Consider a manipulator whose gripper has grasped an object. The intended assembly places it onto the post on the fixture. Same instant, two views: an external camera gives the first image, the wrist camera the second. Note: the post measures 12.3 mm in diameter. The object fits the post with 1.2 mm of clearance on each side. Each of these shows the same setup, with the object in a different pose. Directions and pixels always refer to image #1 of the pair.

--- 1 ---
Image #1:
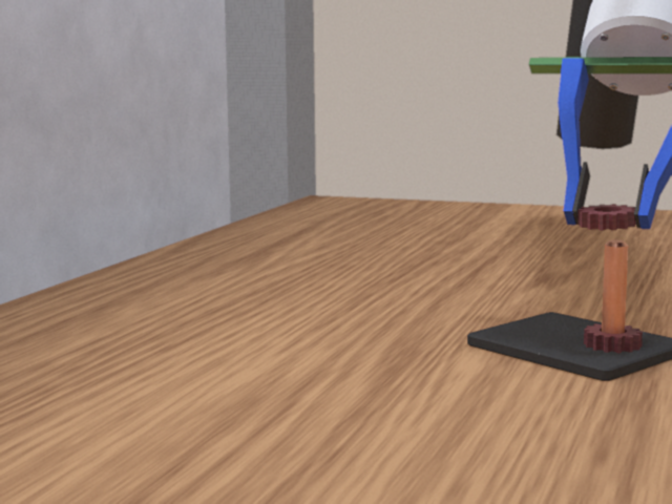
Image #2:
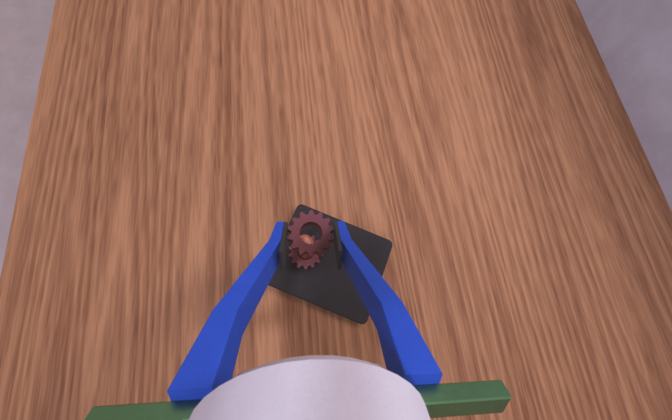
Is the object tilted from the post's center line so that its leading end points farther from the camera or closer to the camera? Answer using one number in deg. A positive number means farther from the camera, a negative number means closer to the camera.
2.7

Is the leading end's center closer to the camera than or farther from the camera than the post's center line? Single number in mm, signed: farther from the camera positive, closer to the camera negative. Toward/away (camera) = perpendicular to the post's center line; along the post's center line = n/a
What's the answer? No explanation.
-2.3

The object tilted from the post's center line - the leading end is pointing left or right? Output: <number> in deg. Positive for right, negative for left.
2.3

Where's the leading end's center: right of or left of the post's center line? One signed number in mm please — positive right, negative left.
-4.9

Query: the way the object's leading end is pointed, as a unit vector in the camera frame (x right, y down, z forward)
[0.06, 0.97, 0.22]

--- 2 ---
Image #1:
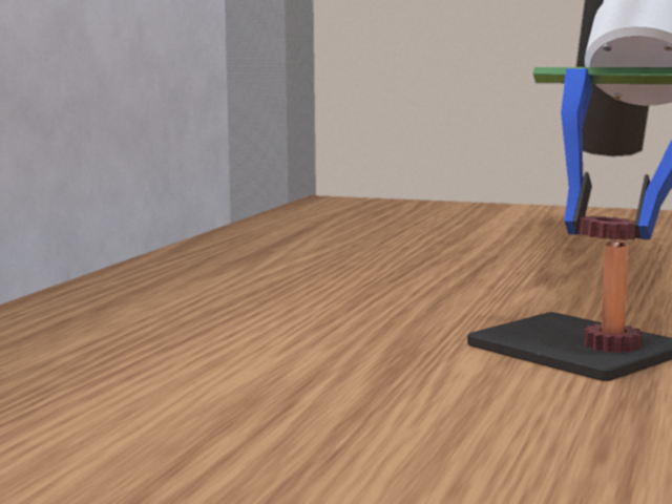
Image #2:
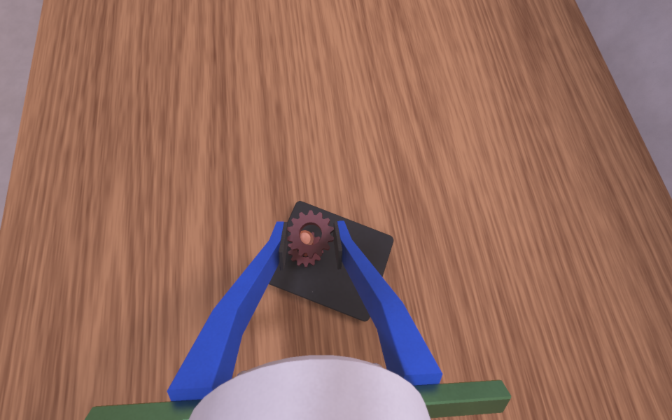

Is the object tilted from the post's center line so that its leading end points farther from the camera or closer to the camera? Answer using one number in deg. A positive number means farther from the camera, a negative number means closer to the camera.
-1.7

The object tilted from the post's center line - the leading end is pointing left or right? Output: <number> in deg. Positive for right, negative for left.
-3.5

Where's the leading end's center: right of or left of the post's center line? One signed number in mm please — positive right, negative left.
-4.8

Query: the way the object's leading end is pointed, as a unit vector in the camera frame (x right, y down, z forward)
[-0.06, 0.98, 0.17]

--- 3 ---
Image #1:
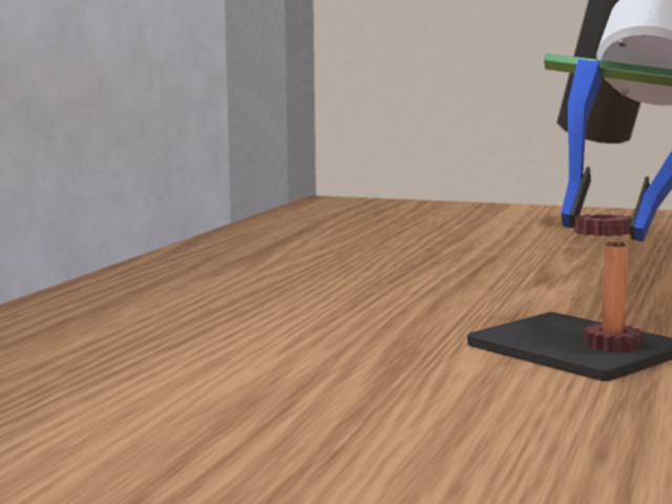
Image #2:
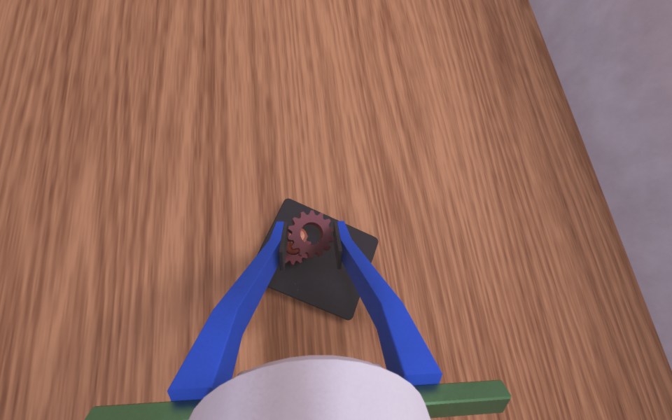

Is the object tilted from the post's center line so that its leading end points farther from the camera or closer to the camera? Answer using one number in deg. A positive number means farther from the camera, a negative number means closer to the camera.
-1.9

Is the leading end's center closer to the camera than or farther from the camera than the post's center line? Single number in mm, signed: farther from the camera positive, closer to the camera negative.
2.0

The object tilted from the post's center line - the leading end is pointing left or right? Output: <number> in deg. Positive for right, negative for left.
1.2

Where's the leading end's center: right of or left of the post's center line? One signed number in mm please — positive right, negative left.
-7.1

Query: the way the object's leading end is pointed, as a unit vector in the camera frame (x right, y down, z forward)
[0.02, 0.99, 0.15]
